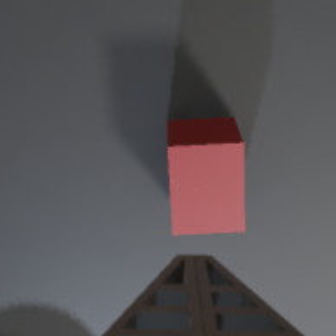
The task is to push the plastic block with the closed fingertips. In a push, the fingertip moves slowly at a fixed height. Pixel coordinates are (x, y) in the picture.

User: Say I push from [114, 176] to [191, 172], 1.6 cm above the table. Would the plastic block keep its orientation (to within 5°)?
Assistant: Yes.
